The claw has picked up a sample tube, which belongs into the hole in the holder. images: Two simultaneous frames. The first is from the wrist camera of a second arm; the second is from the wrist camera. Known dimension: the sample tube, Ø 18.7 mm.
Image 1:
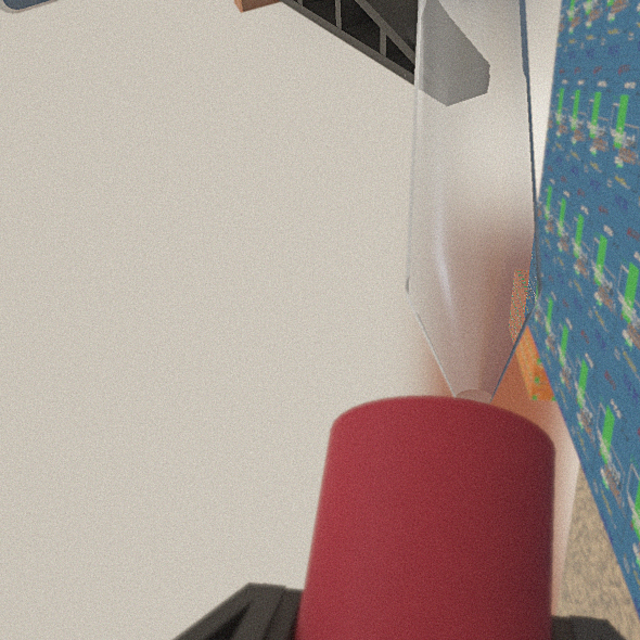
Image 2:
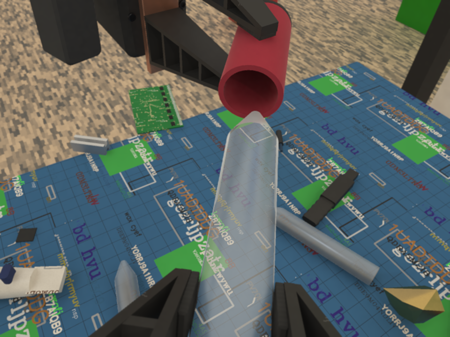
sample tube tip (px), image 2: [255, 115]

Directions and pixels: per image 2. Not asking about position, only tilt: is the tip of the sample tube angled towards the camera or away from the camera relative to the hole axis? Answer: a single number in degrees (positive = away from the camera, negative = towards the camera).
4.2

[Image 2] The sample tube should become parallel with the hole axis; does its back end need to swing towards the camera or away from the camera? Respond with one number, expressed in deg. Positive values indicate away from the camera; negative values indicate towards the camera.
4.2
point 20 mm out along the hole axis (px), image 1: [455, 306]
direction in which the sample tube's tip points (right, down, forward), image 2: [0.13, -0.69, 0.71]
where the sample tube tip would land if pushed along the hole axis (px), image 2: [258, 102]

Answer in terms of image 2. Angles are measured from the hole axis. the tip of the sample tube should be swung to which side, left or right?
right

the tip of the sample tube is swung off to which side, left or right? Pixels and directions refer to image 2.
left

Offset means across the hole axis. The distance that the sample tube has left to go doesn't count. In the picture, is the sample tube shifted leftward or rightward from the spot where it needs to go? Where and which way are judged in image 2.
It's shifted rightward.

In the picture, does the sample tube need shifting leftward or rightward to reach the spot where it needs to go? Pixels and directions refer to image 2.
It needs shifting leftward.

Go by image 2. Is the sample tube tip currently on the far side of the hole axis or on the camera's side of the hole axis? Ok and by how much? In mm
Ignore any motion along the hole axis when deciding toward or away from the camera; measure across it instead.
3.3 mm to the far side
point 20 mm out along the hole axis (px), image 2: [243, 126]
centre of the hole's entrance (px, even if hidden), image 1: [441, 448]
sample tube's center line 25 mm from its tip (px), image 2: [250, 158]
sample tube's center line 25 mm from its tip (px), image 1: [473, 245]
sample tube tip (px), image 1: [473, 398]
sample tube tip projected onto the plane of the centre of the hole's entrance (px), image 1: [468, 462]
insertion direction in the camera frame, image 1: [-0.10, 0.88, -0.46]
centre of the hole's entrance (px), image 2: [250, 94]

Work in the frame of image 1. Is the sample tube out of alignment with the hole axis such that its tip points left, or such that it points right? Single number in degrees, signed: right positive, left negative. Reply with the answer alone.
4.1
